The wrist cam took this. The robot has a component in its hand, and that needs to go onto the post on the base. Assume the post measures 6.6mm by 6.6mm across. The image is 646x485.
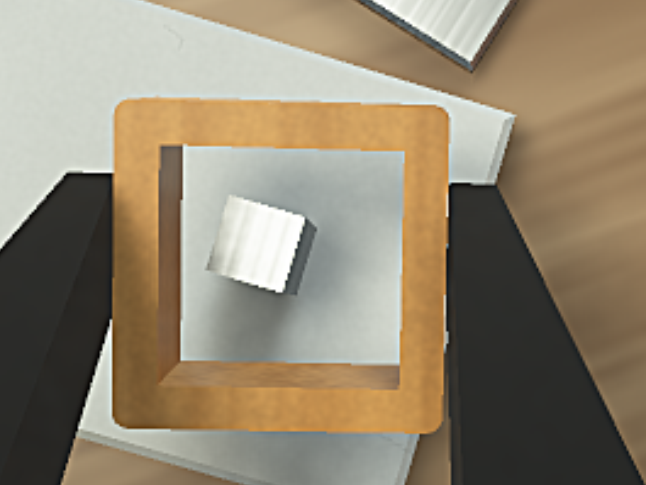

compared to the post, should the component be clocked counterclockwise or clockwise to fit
clockwise
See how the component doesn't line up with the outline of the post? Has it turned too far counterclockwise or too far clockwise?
counterclockwise
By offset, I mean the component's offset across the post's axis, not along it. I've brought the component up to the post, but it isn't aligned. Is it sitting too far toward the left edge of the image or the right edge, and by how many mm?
The right edge, 3 mm
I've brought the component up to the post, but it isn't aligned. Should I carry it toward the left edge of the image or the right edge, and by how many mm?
The left edge, 3 mm
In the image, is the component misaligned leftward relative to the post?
No
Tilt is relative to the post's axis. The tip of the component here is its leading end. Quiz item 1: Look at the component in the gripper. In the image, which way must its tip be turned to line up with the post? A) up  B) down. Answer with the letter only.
B
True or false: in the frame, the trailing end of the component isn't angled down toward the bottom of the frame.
False
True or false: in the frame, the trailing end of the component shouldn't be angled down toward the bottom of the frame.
True
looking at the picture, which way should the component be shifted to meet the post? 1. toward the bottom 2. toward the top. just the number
2
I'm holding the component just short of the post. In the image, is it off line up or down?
down
